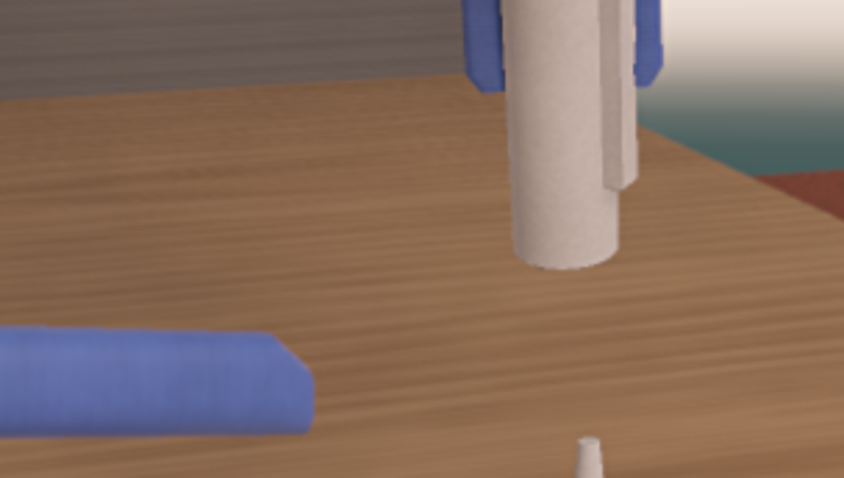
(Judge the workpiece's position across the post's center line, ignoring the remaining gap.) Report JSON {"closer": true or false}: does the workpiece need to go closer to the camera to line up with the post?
{"closer": true}
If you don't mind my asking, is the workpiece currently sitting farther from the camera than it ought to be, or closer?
farther
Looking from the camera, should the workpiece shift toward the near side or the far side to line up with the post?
Near side
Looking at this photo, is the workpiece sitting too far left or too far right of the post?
It's sitting too far left.
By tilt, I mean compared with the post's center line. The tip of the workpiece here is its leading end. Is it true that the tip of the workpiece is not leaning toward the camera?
Yes
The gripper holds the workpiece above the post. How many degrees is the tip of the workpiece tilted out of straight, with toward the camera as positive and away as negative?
-11.7°
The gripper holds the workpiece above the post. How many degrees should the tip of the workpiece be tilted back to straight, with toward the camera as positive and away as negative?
+11.7°
